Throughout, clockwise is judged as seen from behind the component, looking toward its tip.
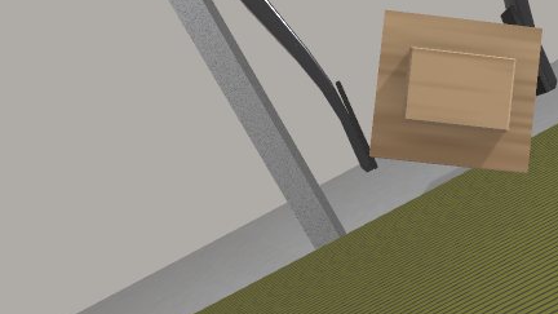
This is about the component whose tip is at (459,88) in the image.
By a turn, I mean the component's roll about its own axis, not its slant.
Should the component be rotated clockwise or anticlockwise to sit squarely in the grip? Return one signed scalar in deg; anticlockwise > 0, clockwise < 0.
-30
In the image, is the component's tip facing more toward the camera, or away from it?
toward
